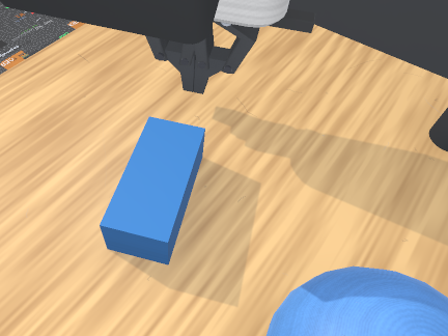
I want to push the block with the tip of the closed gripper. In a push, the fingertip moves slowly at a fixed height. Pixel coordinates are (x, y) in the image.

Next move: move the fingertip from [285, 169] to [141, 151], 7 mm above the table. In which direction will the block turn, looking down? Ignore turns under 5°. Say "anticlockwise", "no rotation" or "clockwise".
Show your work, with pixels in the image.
In the image, it goes mostly left.
The center of mass is at [158, 186]. Projected to the push's height, it's at [158, 191].
The push's line passes above the center of mass.
Pushing left, above the center of mass, turns it counterclockwise.
Answer: anticlockwise
